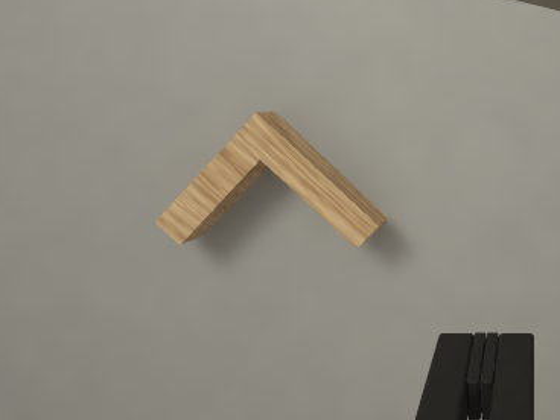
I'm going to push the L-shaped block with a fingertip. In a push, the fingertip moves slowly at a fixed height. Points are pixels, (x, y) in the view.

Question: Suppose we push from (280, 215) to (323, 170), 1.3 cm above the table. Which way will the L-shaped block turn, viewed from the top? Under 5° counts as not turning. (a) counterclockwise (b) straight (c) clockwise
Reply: a
